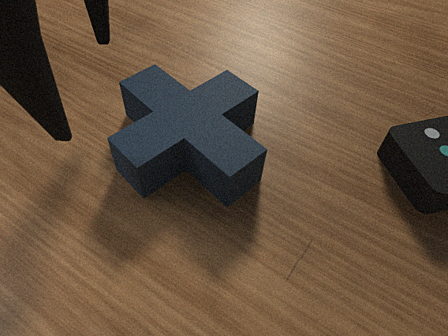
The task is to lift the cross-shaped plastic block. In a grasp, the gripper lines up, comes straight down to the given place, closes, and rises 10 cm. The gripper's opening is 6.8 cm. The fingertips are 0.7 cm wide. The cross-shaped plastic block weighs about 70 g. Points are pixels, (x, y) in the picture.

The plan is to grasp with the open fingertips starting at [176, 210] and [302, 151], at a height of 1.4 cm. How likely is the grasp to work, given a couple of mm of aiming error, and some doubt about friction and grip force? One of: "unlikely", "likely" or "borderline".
borderline
